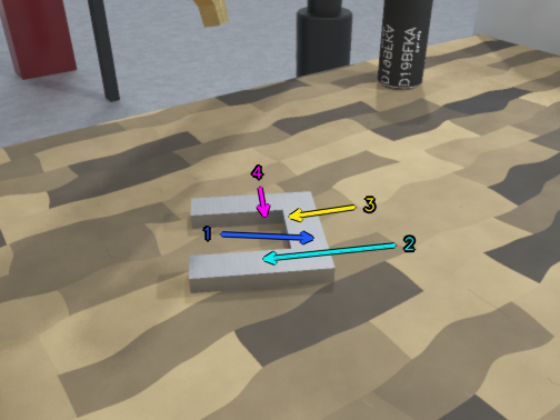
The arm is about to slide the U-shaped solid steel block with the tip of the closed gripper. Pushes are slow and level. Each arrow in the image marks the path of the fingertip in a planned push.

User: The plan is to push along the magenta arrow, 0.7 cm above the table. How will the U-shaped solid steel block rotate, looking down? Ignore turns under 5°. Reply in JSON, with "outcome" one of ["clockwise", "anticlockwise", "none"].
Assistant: {"outcome": "none"}
